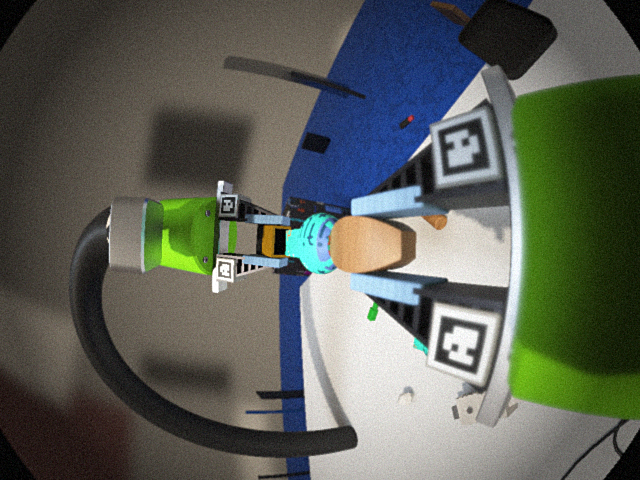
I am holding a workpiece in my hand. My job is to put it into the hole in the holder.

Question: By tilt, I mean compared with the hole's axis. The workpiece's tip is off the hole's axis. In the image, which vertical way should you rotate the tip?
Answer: Up
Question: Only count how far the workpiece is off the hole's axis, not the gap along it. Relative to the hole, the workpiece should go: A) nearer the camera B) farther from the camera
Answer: A
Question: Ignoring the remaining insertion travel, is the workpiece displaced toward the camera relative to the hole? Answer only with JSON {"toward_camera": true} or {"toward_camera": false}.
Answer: {"toward_camera": false}
